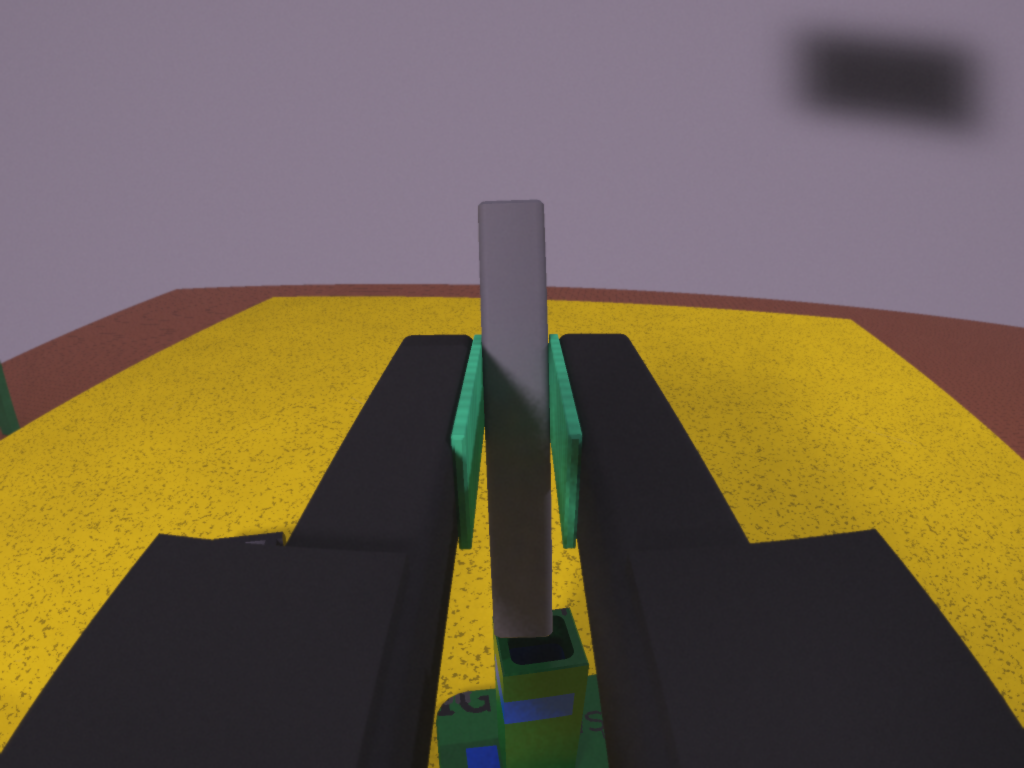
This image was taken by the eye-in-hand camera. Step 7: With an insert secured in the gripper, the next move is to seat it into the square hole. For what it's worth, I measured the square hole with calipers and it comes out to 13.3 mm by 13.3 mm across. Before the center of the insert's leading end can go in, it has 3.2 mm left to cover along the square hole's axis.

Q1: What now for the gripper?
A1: Tilt the insert's upper end 16 degrees nearer to the camera, pivoting on its bottom. Roll it 9 degrees anticlockwise, as seen from its upper end. Move the insert 3 mm to the right and 1 mm nearer to the camera. Then push it straight in.

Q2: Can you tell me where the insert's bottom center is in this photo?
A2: (523, 624)

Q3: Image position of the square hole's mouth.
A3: (538, 639)

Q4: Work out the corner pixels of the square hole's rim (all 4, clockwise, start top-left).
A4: (503, 621), (562, 614), (576, 657), (512, 666)

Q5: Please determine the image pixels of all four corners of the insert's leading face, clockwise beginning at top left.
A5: (498, 613), (546, 611), (549, 636), (497, 638)

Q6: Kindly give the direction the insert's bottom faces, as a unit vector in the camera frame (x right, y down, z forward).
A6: [0.03, 0.99, 0.11]

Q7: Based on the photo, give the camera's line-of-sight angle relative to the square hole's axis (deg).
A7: 42

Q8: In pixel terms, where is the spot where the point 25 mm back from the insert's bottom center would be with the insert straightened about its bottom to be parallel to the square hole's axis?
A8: (523, 532)

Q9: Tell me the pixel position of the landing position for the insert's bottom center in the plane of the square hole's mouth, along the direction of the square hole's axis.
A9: (523, 634)

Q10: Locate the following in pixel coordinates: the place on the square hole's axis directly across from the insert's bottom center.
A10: (538, 629)
